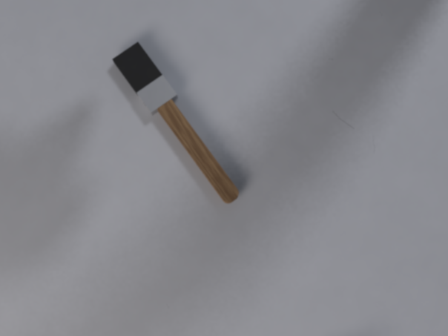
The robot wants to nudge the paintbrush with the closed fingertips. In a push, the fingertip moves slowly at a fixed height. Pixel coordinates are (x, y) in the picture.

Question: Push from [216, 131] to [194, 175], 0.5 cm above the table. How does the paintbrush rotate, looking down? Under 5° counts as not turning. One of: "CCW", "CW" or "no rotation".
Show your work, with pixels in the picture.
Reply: In the picture, it goes mostly down.
The center of mass is at [171, 114].
The push's line passes right of the center of mass.
Pushing down, right of the center of mass, turns it clockwise.
Answer: CW
